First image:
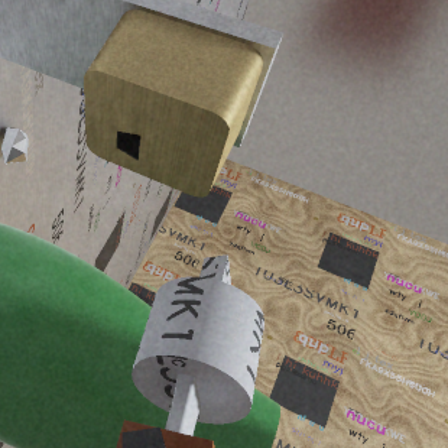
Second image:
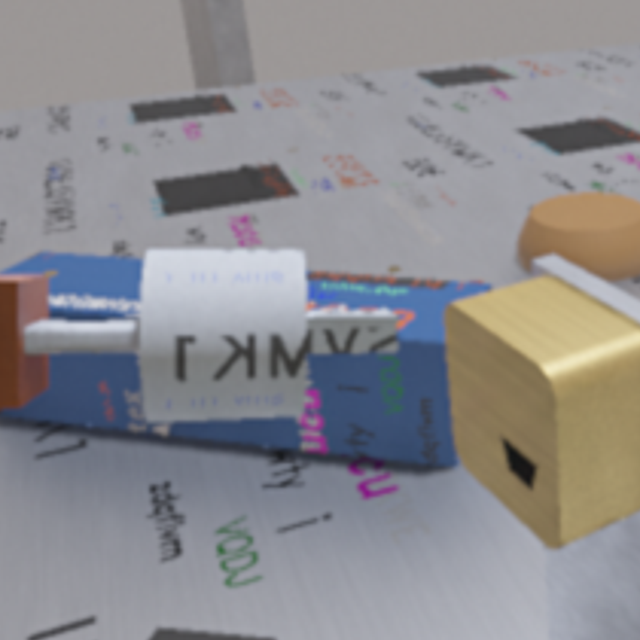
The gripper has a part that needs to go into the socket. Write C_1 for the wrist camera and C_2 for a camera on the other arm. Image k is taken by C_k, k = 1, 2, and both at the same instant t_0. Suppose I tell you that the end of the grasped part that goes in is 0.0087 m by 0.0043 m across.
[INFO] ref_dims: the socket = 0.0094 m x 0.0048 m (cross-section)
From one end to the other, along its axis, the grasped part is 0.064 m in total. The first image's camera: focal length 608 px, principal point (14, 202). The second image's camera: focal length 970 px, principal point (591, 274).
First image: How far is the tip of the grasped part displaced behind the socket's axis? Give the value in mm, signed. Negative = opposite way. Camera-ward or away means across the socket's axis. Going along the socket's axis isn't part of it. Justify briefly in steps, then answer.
The first image: tip at (217, 268), socket at (128, 144)
The second image: tip at (393, 330), socket at (519, 465)
Let g be the gap along the axis, d the offset away from the first image's camera, and s the offset to the right in the first image
s ≈ 26.5 mm
In the first image it looks 12.2 mm out along the axis: 0.87 g + 0.5 d - 0.06 s = 12.2
In the second image it looks 8.2 mm out along the axis: 0.91 g - 0.29 d - 0.29 s = 8.2
Solving: g = 16.9 mm, d = -1.8 mm
Final answer: -1.8
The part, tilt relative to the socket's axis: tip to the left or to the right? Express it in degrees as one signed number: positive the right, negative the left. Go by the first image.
-6
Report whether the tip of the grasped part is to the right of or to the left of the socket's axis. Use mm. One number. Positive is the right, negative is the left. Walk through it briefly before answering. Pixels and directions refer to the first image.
Tip at (217, 268), socket at (128, 144)
Gap along the axis ≈ 16.9 mm
Pushed straight in, it lands at (251, 197)
Its miss has a component of 133.9 px to the right
Scale that way ≈ 5.06 px/mm
Offset = 133.9 / 5.06 = 26.5 mm
Final answer: 26.5
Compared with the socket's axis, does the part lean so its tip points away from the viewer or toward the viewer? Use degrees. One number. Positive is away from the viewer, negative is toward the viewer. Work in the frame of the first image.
18
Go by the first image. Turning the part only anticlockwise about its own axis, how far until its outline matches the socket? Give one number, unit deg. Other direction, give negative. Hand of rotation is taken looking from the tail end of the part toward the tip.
-19
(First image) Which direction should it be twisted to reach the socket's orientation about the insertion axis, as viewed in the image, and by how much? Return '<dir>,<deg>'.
clockwise,19
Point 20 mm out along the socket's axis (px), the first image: (83, 221)
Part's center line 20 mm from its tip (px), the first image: (196, 357)
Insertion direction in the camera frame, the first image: [0.50, -0.79, 0.34]
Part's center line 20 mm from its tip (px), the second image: (211, 334)
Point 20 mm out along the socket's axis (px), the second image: (385, 518)
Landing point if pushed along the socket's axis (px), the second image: (516, 295)
